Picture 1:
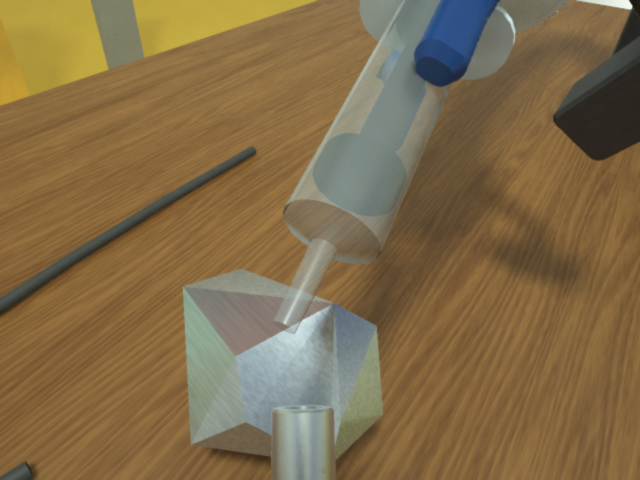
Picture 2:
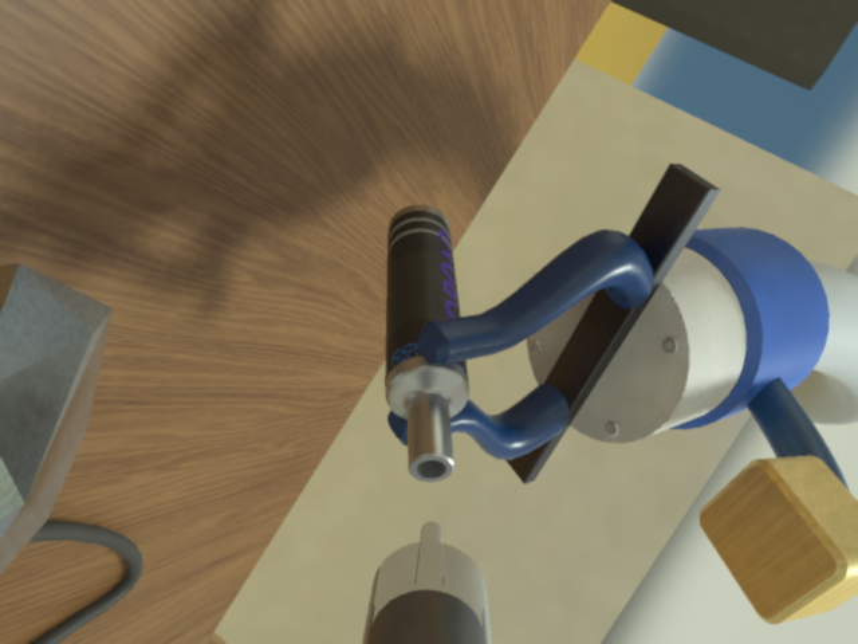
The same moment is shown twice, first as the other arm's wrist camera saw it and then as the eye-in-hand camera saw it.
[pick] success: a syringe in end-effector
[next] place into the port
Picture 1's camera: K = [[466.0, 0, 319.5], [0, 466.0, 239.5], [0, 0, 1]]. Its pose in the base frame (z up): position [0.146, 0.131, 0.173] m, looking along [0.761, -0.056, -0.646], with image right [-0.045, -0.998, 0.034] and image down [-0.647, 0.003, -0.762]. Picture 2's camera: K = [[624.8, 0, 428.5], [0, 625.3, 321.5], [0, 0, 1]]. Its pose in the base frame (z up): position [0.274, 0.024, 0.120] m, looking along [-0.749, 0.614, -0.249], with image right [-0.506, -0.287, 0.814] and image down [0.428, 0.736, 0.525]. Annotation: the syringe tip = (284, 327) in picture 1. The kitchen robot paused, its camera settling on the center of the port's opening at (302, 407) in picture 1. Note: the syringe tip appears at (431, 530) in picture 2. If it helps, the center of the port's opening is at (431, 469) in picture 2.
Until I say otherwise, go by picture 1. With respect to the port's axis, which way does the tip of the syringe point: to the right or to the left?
Left
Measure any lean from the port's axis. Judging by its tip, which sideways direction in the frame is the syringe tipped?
Left
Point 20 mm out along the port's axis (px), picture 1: (301, 285)
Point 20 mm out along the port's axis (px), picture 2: (436, 555)
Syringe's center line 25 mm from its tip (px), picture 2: (428, 613)
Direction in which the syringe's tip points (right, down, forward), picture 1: [-0.40, 0.80, -0.44]
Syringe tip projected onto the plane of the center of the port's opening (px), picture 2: (428, 477)
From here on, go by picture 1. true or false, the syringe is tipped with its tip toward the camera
true
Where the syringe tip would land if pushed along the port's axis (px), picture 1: (284, 408)
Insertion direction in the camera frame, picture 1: [0.02, 0.96, -0.26]
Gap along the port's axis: 12.8 mm
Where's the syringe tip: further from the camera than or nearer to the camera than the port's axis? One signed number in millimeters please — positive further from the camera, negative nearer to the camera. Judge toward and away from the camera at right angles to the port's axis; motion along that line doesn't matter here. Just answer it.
-0.4
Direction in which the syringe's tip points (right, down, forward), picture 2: [0.03, -0.22, 0.98]
